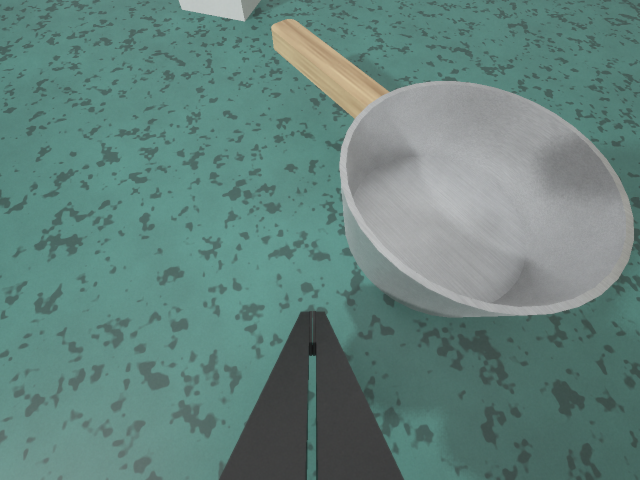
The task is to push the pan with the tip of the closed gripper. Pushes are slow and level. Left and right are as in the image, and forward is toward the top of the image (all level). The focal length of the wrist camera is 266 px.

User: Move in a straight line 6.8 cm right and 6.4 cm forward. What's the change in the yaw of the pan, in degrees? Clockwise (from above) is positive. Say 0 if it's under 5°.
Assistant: 0

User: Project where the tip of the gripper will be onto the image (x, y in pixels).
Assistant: [422, 213]

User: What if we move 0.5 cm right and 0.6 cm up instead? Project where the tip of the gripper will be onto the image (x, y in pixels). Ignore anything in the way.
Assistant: [323, 315]

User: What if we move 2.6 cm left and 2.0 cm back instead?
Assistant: [259, 359]
